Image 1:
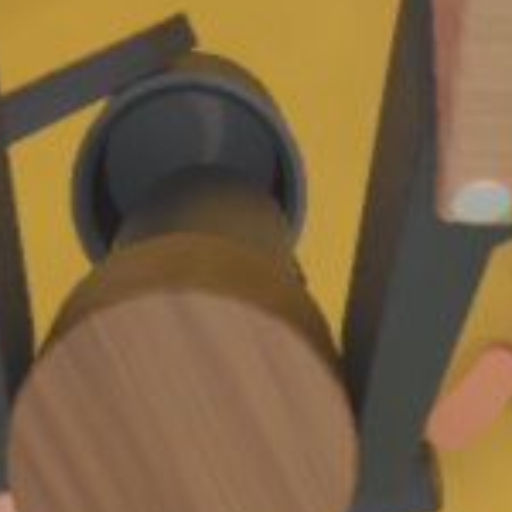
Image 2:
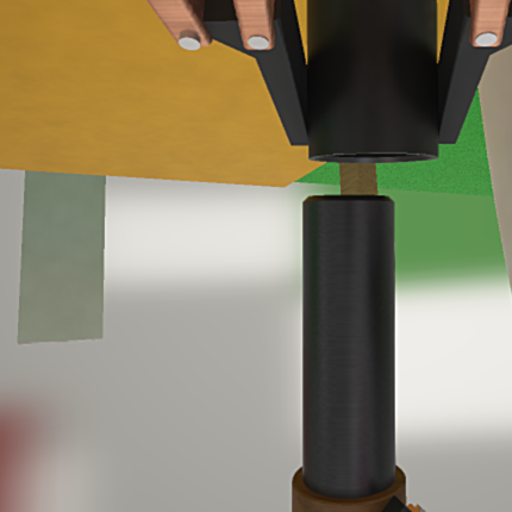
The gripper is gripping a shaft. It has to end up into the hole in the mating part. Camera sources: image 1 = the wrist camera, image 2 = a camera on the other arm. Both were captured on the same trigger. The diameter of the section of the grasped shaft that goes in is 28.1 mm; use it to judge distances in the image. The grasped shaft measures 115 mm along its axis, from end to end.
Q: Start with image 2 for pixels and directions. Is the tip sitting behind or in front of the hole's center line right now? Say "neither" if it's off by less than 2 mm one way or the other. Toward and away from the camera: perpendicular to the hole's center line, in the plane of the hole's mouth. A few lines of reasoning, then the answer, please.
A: Tip at (348, 196), hole at (373, 158)
Gap along the axis ≈ 11.4 mm
Pushed straight in, it lands at (348, 158)
Its miss has a component of 0.1 px toward the viewer
Scale that way ≈ 0.26 px/mm
Offset = 0.1 / 0.26 = 0.4 mm
=> neither
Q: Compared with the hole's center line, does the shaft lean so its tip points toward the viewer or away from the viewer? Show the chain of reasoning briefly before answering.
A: If it were straight, the shaft would be seen about 89° from end-on
It's seen about 88° from end-on
Its tail end leans 89 - 88 = 1° toward the viewer, so its tip points away from the viewer
=> Away
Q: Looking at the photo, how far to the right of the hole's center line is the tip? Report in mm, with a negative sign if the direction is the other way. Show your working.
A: Tip at (348, 196), hole at (373, 158)
Gap along the axis ≈ 11.4 mm
Pushed straight in, it lands at (348, 158)
Its miss has a component of 25.1 px to the left
Scale that way ≈ 3.28 px/mm
Offset = 25.1 / 3.28 = 7.7 mm
=> -7.7
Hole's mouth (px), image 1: (188, 197)
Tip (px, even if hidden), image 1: (205, 252)
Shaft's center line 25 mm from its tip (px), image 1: (201, 283)
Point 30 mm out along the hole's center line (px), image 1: (186, 223)
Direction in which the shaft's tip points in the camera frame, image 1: [0.04, -0.41, 0.91]
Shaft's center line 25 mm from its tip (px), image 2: (348, 278)
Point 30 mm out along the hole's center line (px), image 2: (374, 256)
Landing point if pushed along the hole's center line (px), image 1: (205, 241)
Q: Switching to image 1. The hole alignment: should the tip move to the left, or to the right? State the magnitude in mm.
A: 2.8 mm left
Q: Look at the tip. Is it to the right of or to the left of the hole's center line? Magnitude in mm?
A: 2.8 mm right
